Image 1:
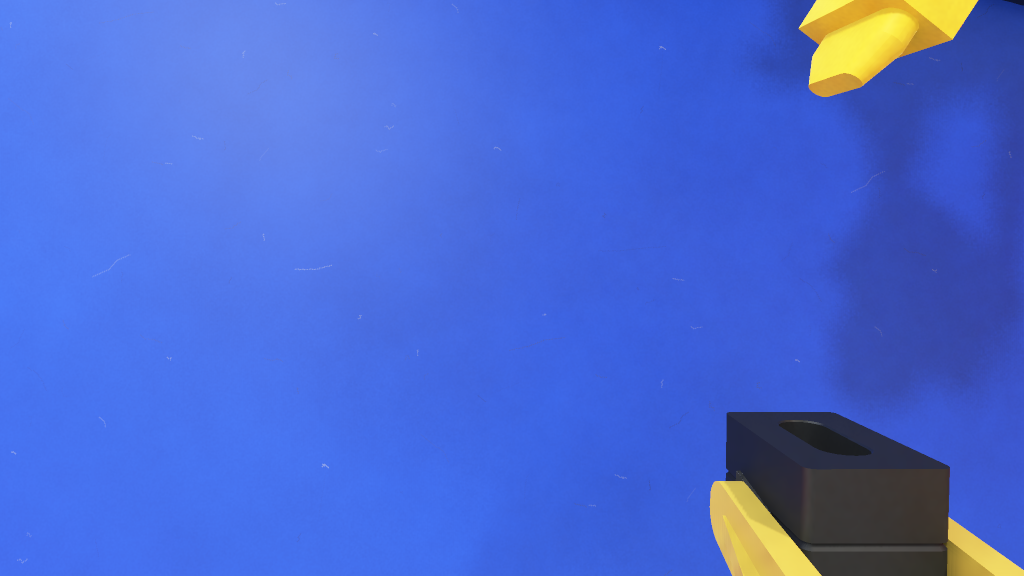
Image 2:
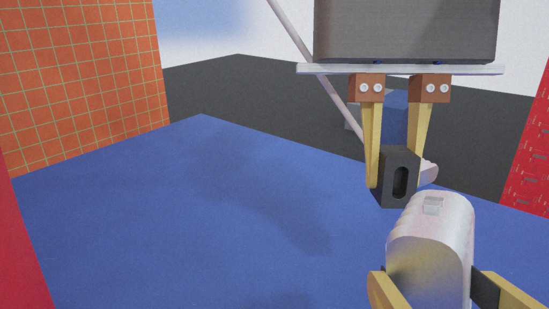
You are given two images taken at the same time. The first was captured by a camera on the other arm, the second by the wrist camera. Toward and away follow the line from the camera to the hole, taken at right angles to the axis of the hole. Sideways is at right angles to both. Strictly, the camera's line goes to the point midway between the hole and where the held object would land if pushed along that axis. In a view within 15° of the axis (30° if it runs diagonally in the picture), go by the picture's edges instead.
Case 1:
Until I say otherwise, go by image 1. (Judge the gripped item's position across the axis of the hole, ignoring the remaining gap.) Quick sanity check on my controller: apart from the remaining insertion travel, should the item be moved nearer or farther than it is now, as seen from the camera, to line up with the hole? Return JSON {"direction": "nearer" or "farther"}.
{"direction": "farther"}
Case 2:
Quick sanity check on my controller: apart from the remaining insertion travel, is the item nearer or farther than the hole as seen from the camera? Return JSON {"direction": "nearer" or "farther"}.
{"direction": "nearer"}
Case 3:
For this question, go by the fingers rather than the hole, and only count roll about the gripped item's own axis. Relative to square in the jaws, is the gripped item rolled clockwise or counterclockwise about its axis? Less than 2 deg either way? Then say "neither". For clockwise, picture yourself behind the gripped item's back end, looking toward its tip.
counterclockwise
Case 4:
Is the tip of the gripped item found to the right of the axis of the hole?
yes
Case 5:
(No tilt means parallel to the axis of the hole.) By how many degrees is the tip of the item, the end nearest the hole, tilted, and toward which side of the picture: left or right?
29° to the left
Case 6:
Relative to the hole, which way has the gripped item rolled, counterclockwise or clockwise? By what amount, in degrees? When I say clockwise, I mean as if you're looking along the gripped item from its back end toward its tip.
counterclockwise, 8 deg
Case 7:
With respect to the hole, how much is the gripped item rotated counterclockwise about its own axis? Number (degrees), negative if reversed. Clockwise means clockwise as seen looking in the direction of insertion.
+8
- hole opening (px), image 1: [821, 435]
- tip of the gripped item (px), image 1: [834, 85]
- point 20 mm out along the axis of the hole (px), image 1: [824, 312]
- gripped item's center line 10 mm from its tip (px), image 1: [870, 29]
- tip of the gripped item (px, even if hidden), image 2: [447, 224]
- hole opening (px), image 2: [400, 183]
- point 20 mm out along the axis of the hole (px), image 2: [413, 197]
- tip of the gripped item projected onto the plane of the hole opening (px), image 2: [402, 178]
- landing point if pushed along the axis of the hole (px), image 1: [826, 441]
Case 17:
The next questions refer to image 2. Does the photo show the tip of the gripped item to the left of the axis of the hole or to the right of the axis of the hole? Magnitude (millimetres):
right, 0.8 mm
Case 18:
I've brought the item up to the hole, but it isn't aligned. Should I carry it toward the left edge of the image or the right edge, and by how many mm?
The left edge, 0.8 mm
